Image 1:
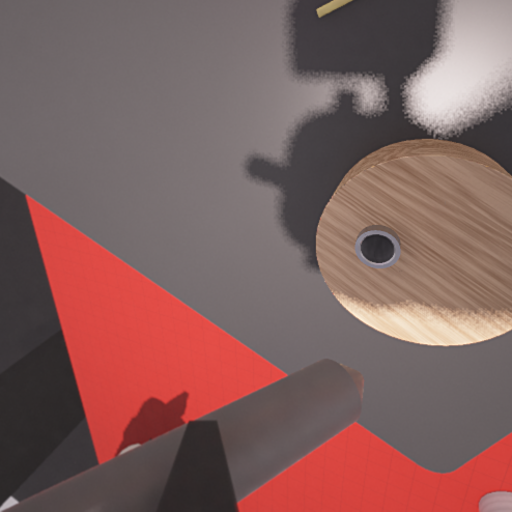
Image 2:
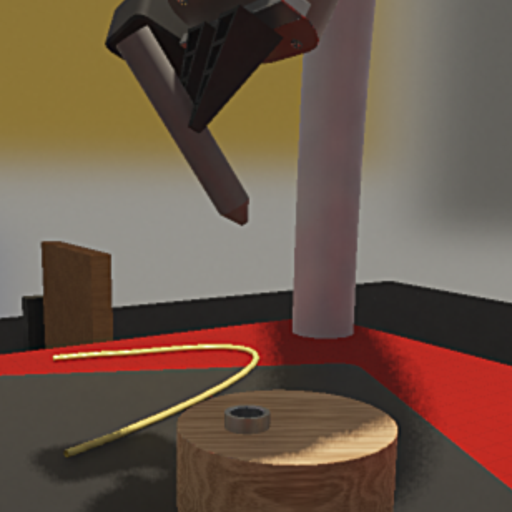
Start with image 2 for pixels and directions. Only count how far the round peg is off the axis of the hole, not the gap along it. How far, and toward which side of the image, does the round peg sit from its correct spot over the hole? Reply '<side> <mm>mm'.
left 2.0mm
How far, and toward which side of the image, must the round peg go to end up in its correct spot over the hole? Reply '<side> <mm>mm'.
right 2.0mm
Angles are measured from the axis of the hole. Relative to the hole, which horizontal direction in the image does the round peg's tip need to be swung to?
Left
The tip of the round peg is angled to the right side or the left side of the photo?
It is angled to the right side.
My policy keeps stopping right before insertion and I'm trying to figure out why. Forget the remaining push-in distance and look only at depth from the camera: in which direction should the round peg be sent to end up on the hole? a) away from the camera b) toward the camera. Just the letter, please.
b
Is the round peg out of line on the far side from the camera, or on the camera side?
On the far side from the camera, 3.9 mm.
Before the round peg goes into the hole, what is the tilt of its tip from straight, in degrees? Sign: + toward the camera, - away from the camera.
-9.5°
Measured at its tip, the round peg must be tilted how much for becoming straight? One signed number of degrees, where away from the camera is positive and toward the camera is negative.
-9.5°
